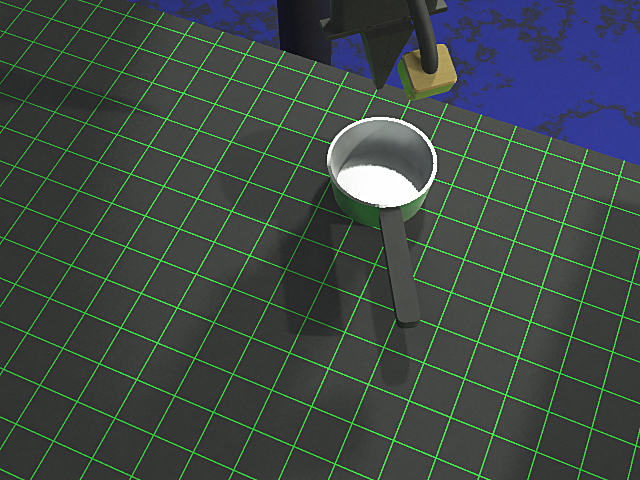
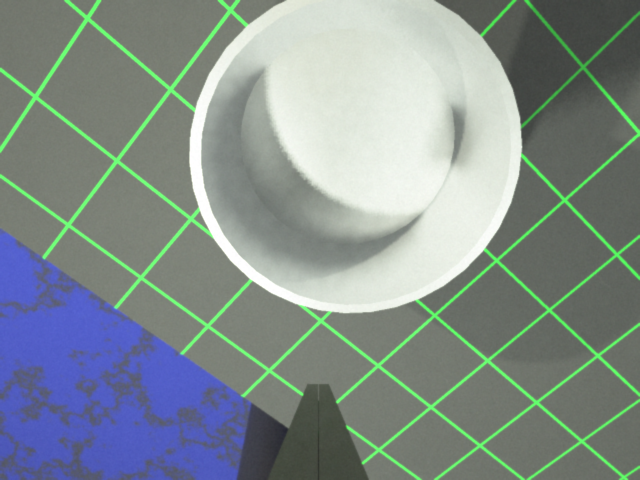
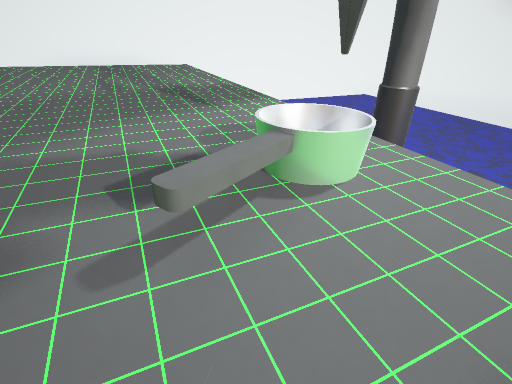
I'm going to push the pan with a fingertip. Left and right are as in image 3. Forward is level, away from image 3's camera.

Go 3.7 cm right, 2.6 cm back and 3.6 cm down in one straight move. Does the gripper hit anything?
No
